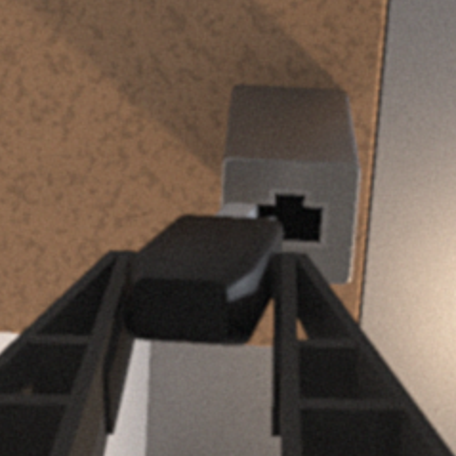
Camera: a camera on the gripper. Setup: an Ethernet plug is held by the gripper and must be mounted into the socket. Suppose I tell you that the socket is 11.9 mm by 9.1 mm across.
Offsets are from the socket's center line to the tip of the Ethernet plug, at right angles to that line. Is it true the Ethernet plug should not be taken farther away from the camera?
No

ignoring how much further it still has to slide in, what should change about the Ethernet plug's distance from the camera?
make it farther

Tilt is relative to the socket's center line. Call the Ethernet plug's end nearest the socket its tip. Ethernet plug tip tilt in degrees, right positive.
7

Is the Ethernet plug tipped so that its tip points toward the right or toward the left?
Its tip points toward the right.
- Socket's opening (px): (288, 223)
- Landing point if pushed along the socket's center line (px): (243, 216)
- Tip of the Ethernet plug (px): (241, 235)

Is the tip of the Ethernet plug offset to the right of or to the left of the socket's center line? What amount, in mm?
8 mm left

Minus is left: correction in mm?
8 mm

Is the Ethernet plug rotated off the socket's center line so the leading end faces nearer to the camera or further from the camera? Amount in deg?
14° further

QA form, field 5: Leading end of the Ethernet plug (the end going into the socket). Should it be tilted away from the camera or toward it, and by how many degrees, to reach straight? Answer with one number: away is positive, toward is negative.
-14°
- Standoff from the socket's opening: 8 mm
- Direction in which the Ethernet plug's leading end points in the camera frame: [0.13, -0.14, 0.98]
